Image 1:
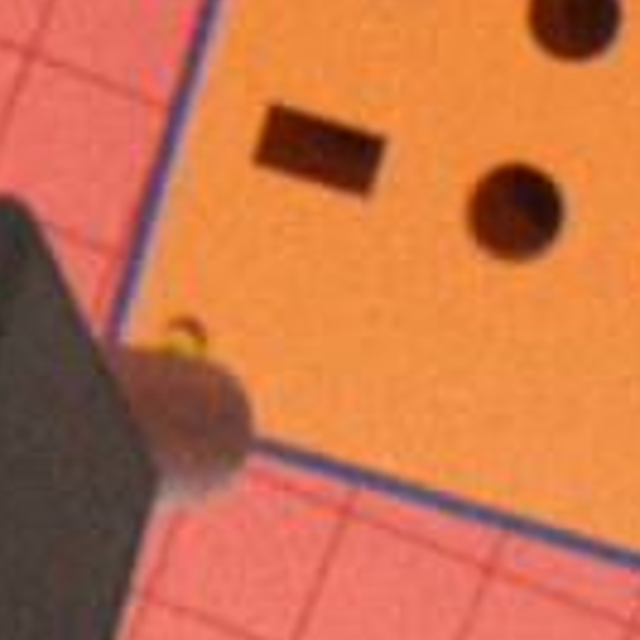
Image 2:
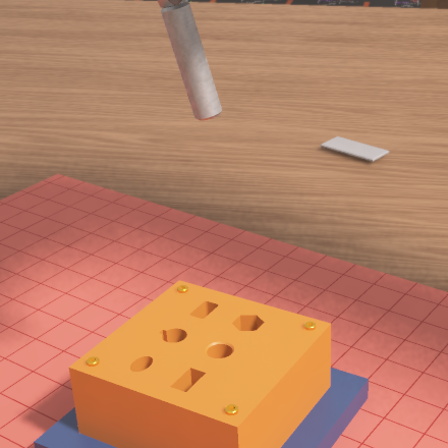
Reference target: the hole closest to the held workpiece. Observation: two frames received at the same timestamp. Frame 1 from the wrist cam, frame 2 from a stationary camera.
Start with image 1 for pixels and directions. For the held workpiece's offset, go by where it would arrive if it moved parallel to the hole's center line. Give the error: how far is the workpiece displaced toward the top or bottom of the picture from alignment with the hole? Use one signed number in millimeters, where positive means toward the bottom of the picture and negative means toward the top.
+1 mm

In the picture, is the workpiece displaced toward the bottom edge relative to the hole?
Yes

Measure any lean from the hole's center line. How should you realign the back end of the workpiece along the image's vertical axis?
Tilt it down

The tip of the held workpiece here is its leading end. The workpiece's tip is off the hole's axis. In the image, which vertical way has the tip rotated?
Down

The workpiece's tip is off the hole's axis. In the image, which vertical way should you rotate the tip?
Up
